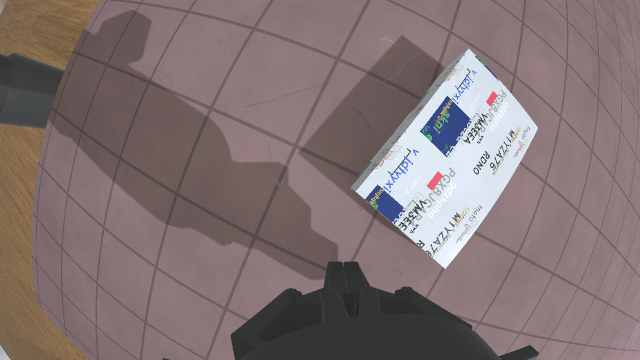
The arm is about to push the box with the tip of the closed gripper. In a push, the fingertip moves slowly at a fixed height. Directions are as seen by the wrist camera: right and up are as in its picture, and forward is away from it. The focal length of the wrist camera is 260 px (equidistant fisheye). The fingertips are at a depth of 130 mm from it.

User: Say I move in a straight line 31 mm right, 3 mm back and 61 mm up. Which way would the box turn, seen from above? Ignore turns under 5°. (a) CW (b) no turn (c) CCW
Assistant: a

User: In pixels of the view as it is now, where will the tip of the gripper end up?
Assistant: (404, 165)

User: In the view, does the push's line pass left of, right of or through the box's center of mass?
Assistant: Left of it

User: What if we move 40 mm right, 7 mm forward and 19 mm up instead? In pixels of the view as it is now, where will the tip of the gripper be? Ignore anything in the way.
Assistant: (412, 240)

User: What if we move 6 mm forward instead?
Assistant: (341, 276)

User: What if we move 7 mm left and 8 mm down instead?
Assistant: (329, 293)

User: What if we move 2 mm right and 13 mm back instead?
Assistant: (348, 290)

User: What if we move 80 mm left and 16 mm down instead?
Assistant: (202, 299)
